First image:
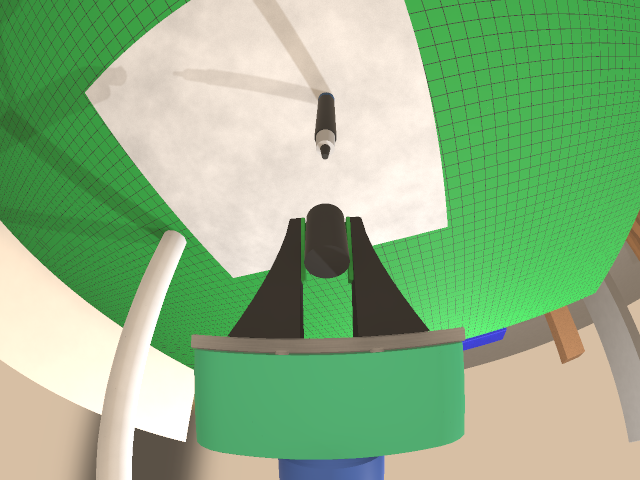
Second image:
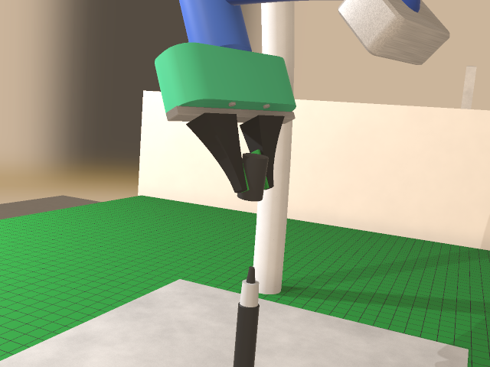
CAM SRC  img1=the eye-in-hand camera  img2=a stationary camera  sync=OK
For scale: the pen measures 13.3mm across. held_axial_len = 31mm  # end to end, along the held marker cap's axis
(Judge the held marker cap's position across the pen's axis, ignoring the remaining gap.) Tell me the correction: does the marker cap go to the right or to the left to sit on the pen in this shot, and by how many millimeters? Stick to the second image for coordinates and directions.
To the right, 5.6 millimeters
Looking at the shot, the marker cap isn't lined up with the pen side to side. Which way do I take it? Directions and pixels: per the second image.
Right
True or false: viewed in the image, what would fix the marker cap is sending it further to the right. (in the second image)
True
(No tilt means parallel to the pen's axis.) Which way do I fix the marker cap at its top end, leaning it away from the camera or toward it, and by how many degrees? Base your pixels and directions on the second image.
Away from the camera, 6°
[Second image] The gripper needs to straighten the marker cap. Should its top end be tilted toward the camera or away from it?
away
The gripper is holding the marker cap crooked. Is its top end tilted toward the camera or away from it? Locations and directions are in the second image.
toward
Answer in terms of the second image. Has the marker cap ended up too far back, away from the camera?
Yes
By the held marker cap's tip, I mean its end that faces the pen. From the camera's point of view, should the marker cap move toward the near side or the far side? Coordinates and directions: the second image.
Toward the near side.
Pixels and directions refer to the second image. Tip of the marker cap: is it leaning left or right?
Left.
